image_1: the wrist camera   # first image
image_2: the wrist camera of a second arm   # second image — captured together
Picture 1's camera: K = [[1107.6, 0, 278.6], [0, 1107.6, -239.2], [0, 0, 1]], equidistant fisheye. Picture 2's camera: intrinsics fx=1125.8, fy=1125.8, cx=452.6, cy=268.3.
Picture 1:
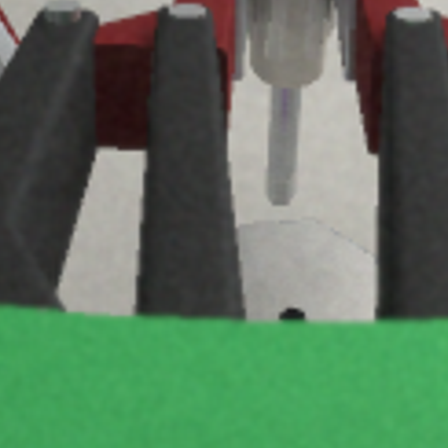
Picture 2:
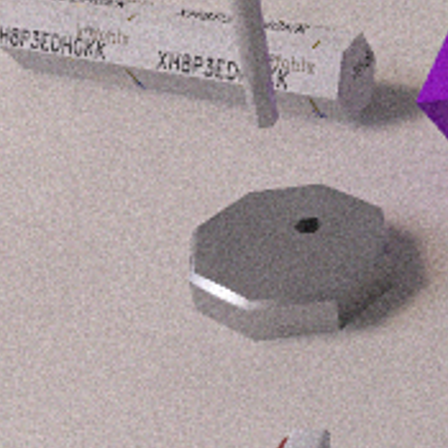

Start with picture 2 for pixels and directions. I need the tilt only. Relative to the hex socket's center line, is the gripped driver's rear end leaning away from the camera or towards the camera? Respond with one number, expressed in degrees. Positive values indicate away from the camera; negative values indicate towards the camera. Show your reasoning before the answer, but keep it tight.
If it were straight, the gripped driver would be seen about 60° from end-on
It's seen about 58° from end-on
Its rear end leans 60 - 58 = 2° towards the camera, so its bottom points away from the camera
So: -2

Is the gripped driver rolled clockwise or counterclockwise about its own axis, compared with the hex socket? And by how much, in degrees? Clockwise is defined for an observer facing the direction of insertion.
Hard to tell from this view: probably between 5 degrees clockwise and 29 degrees counterclockwise. I'd look again from closer, or from another side.

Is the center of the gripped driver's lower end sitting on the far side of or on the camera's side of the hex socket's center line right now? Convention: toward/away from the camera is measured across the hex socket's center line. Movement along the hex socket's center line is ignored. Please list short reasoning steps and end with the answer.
Picture 2: bottom at (264, 122), hex socket at (308, 225)
Picture 1: bottom at (280, 196), hex socket at (293, 318)
Let g be the gap along the axis, d the offset away from picture 2's camera, and s the offset to the right in picture 2
s ≈ -5.4 mm
In picture 2 it looks 21.0 mm out along the axis: 0.82 g + 0.58 d + 0.01 s = 21.0
In picture 1 it looks -6.1 mm across the axis (right is positive): 0.9 d - 0.44 s = -6.1
Solving: g = 32.3 mm, d = -9.4 mm
So: camera's side

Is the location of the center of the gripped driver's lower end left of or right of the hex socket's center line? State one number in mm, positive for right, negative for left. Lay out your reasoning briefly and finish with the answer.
Bottom at (264, 122), hex socket at (308, 225)
Gap along the axis ≈ 32.4 mm
Pushed straight in, it lands at (287, 254)
Its miss has a component of 25.5 px left
Scale that way ≈ 4.69 px/mm
Offset = 25.5 / 4.69 = 5.4 mm
So: -5.4
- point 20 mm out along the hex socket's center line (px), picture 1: (300, 270)
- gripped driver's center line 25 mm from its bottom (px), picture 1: (284, 115)
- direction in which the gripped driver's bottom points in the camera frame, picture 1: [-0.03, 0.86, 0.51]
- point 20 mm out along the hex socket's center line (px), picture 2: (296, 147)
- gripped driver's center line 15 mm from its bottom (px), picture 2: (253, 53)
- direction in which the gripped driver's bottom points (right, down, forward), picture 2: [0.03, 0.77, 0.64]
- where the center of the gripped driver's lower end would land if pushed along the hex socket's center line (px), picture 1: (270, 280)
